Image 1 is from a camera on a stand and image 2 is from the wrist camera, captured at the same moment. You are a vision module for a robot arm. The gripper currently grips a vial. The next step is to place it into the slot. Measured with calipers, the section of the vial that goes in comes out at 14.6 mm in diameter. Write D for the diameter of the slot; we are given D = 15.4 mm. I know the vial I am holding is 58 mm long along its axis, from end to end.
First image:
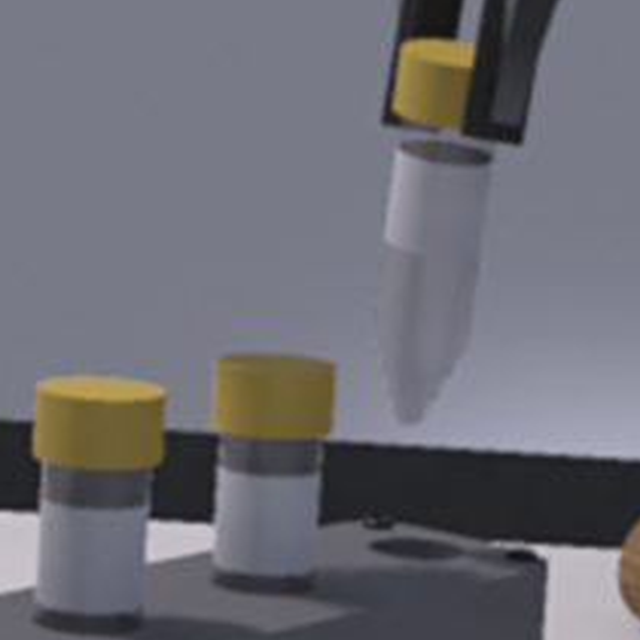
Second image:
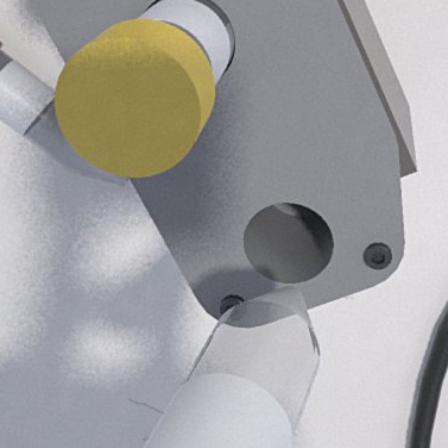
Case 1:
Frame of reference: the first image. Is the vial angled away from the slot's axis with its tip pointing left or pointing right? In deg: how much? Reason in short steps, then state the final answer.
Tip at (407, 421)
50 mm back along its center line: (452, 104)
If it were straight, that would be at (429, 95)
The difference has a component of 23.7 px right
At about 6.68 px/mm, that's 23.7 / 6.68 = 3.5 mm
Its tail end leans asin(3.5 / 50) = 4° that way, so its tip points left
Answer: Left, 4°

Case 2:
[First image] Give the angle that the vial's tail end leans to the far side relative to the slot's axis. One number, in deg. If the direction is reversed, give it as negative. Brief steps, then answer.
If it were straight, the vial would be seen about 80° from end-on
It's seen about 72° from end-on
Its tail end leans 80 - 72 = 8° to the near side, so its tip points to the far side
Answer: -8

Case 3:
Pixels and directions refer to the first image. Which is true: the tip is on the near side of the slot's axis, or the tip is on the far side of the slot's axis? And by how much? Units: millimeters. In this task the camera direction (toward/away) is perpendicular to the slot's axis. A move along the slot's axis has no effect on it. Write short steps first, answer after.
The first image: tip at (407, 421), slot at (417, 549)
The second image: tip at (290, 296), slot at (288, 243)
Let g be the gap along the axis, d the offset away from the first image's camera, and s the offset to the right in the first image
s ≈ -2.8 mm
In the first image it looks 19.1 mm out along the axis: 0.98 g + 0.21 d = 19.1
In the second image it looks 1.9 mm across the axis (right is positive): 0.94 d - 0.33 s = 1.9
Solving: g = 19.3 mm, d = 1.0 mm
Answer: Far side, 1.0 mm
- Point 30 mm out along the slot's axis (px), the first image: (430, 355)
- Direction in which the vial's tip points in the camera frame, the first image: [-0.13, 0.96, 0.24]
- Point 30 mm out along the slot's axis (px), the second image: (266, 351)
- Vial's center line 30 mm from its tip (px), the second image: (225, 437)
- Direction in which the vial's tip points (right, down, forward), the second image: [0.20, -0.33, 0.92]
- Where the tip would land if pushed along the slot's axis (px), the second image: (301, 234)
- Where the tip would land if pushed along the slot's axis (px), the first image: (399, 546)

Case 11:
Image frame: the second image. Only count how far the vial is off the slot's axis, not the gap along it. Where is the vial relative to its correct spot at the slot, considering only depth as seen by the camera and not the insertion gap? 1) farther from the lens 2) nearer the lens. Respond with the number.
2

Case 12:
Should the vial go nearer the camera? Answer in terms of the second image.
No
